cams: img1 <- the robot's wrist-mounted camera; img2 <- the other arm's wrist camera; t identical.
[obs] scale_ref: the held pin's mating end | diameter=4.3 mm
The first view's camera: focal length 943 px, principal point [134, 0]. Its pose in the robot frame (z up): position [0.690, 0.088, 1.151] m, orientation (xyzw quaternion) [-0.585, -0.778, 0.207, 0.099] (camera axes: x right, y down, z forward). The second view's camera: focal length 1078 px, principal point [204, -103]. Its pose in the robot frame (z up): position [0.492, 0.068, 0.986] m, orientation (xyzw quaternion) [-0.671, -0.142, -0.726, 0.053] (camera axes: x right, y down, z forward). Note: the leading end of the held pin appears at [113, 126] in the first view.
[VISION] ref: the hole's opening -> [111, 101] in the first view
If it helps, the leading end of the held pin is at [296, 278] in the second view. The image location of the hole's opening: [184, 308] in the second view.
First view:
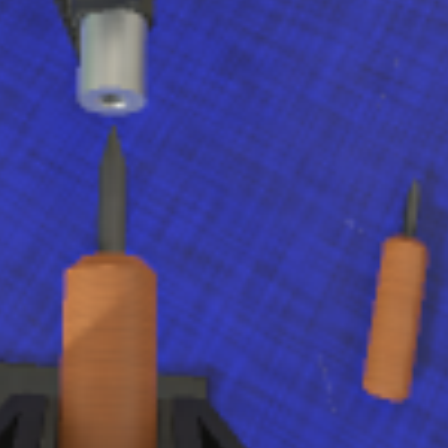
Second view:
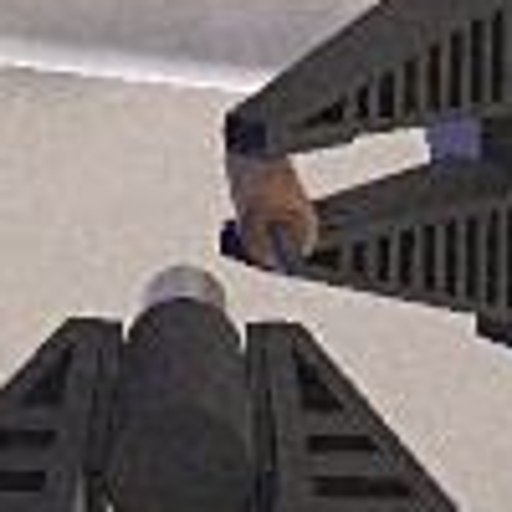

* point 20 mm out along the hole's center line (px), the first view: [107, 216]
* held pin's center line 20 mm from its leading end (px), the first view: [111, 261]
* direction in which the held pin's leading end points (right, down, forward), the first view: [0.01, -0.89, 0.45]
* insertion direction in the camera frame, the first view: [0.02, -0.88, 0.48]
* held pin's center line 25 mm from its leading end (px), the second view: [276, 221]
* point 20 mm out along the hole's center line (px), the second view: [185, 257]
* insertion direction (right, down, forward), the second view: [0.01, 0.01, -1.00]
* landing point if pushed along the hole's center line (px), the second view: [303, 307]
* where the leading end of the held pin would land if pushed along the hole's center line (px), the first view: [115, 62]

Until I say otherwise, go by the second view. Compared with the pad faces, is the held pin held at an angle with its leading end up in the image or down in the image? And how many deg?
1° down

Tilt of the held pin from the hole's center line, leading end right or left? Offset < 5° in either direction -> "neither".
neither

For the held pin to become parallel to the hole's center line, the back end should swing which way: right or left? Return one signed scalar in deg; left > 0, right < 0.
-2

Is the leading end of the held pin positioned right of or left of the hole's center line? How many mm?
16 mm right

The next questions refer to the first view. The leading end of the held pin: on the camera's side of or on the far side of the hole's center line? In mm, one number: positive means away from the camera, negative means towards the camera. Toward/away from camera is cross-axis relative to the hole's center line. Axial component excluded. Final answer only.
-16

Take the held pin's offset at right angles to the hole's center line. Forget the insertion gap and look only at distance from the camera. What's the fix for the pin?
Move it away from the camera.
